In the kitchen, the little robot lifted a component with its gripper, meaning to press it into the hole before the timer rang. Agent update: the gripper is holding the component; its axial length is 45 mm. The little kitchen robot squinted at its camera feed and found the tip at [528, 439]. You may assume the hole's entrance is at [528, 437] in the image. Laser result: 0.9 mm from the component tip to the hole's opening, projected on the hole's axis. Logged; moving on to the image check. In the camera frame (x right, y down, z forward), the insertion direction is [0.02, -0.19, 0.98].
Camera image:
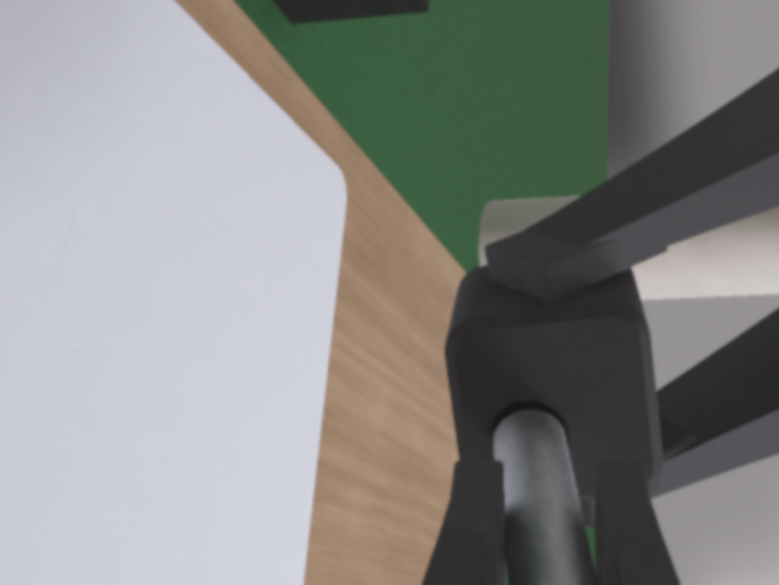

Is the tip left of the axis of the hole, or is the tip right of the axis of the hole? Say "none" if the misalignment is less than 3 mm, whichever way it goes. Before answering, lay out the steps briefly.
Tip at [528, 439], hole at [528, 437]
Gap along the axis ≈ 0.9 mm
Pushed straight in, it lands at [528, 436]
Its miss has a component of 0.4 px right
Scale that way ≈ 5.95 px/mm
Offset = 0.4 / 5.95 = 0.1 mm
=> none
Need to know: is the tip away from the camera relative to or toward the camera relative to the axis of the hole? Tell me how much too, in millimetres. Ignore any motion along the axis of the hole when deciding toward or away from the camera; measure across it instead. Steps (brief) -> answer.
Tip at [528, 439], hole at [528, 437]
Gap along the axis ≈ 0.9 mm
Pushed straight in, it lands at [528, 436]
Its miss has a component of 0.9 px toward the camera
Scale that way ≈ 5.54 px/mm
Offset = 0.9 / 5.54 = 0.2 mm
=> Toward, 0.2 mm
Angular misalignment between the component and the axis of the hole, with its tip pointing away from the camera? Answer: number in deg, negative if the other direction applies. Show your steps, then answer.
If it were straight, the component would be seen about 26° from end-on
It's seen about 33° from end-on
Its rear end leans 33 - 26 = 7° away from the camera, so its tip points toward the camera
=> -7
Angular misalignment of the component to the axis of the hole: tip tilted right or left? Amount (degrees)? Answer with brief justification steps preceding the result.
Tip at [528, 439]
30 mm back along its center line: [548, 557]
If it were straight, that would be at [526, 536]
The difference has a component of 22.2 px right
At about 7.1 px/mm, that's 22.2 / 7.1 = 3.1 mm
Its rear end leans asin(3.1 / 30) = 6° that way, so its tip points left
=> Left, 6°
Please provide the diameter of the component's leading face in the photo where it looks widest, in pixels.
62 px
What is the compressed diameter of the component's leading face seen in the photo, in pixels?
54 px
